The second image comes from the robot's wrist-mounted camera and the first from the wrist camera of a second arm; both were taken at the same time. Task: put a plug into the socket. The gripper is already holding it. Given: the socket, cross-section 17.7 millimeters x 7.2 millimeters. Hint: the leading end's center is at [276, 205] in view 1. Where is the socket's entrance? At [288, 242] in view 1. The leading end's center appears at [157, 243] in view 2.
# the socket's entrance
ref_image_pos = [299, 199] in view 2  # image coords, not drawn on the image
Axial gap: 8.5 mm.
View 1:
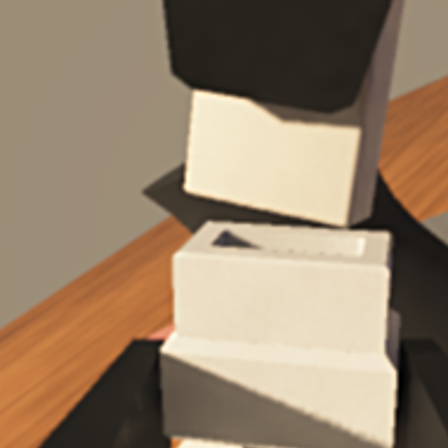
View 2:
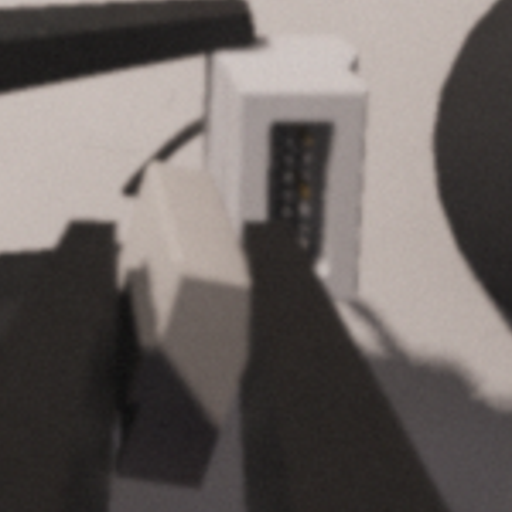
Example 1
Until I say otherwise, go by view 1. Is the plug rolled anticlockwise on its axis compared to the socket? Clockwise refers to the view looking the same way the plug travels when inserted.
No
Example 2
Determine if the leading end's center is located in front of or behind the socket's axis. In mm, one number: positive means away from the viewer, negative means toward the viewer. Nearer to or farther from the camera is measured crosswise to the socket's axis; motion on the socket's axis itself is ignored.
-15.4
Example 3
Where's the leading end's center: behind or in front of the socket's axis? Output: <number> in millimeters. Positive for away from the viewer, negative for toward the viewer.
-15.4
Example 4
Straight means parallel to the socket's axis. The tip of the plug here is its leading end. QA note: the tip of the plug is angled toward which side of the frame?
Left
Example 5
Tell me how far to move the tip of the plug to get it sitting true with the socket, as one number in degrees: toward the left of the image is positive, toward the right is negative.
-7°
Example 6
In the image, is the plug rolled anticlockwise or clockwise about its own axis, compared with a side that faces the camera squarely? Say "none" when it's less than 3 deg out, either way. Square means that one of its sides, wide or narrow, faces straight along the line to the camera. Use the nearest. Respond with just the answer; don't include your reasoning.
Clockwise
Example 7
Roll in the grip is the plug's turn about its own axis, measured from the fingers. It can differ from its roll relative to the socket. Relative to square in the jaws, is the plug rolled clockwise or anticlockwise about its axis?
Clockwise
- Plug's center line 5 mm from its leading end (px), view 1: [283, 153]
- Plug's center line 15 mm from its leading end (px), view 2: [177, 327]
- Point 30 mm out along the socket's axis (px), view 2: [366, 329]
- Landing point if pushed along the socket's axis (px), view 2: [154, 212]
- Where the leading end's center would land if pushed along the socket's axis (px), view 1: [275, 288]
